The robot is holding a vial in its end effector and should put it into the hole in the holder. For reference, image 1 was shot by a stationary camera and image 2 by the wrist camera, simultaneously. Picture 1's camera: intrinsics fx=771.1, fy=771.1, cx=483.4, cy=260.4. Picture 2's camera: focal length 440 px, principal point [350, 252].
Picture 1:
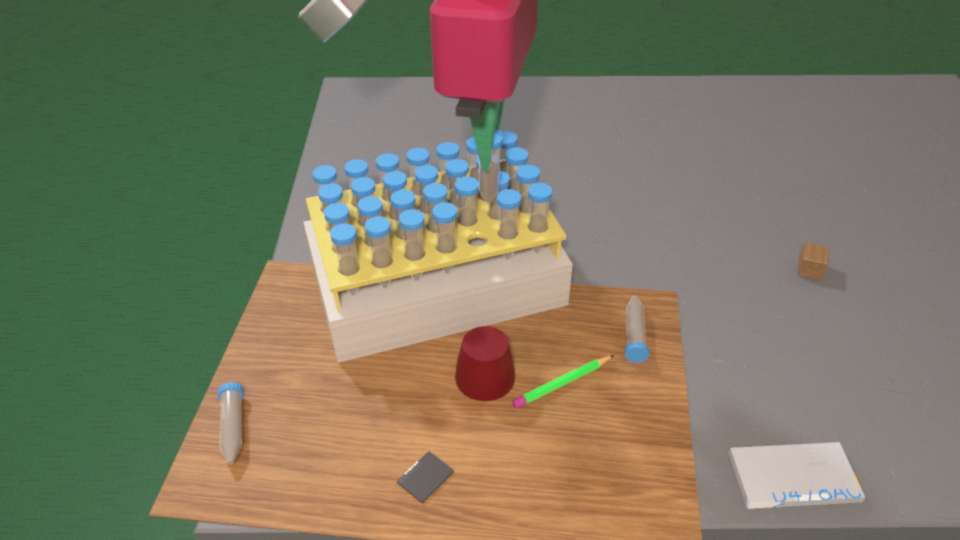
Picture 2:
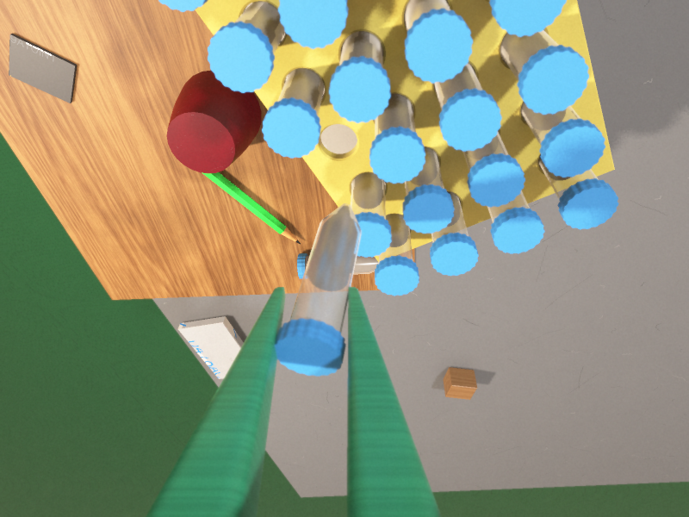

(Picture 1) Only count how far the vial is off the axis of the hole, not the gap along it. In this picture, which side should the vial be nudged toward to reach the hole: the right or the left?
It should be nudged toward the left.
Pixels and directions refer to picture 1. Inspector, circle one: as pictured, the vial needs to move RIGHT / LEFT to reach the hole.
Left
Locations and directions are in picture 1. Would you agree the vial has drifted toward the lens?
No
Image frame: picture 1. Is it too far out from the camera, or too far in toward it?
Too far out from the camera, 3.0 mm.
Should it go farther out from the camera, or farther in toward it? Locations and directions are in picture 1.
Farther in toward the camera, 3.0 mm.
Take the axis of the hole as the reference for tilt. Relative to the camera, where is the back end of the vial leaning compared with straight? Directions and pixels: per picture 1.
Toward the camera
